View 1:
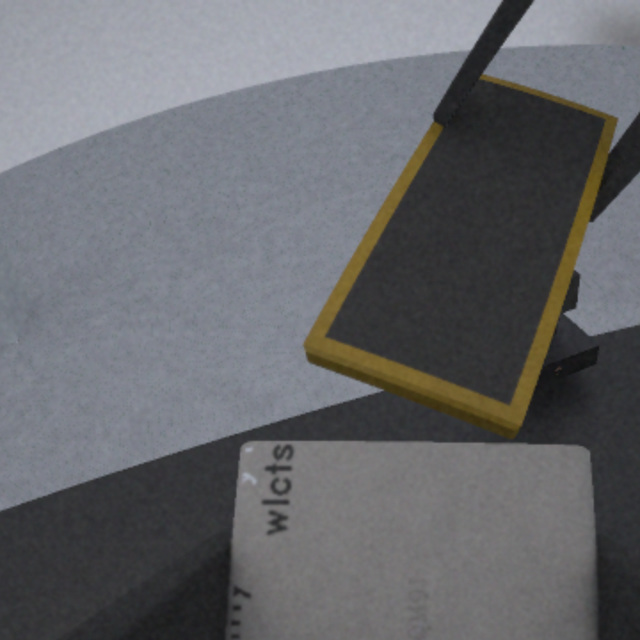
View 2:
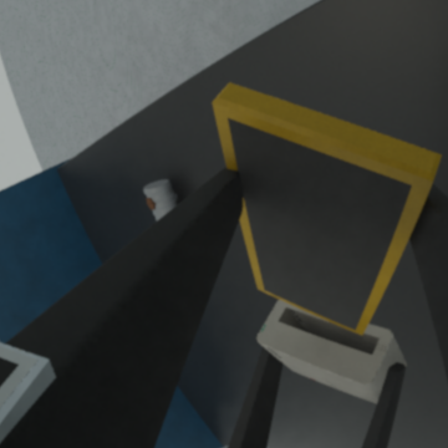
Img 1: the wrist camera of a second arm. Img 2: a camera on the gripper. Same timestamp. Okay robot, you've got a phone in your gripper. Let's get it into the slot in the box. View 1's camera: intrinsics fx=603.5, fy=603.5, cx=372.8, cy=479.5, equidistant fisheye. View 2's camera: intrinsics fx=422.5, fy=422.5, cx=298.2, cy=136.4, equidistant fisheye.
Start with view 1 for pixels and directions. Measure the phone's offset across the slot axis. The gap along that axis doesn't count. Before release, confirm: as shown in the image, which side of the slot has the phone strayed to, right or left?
Left

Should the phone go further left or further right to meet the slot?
right

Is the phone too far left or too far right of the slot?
left

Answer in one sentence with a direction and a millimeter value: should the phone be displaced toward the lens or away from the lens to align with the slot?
It should be displaced 3.6 mm toward the lens.

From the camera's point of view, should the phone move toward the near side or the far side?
Toward the near side.

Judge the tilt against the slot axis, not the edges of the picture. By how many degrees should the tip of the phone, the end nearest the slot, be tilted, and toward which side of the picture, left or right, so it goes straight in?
21° to the right
